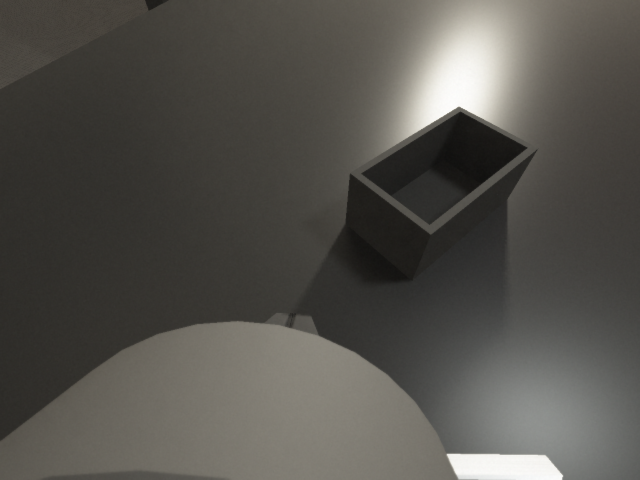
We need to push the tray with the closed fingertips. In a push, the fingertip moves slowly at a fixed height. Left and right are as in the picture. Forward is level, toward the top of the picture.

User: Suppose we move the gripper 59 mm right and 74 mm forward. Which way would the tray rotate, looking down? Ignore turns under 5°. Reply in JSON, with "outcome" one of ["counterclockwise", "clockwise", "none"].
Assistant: {"outcome": "clockwise"}

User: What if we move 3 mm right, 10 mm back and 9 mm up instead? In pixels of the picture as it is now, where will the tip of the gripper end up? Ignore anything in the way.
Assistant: (298, 328)

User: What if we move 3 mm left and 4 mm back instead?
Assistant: (287, 323)

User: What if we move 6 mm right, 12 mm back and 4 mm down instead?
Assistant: (306, 345)
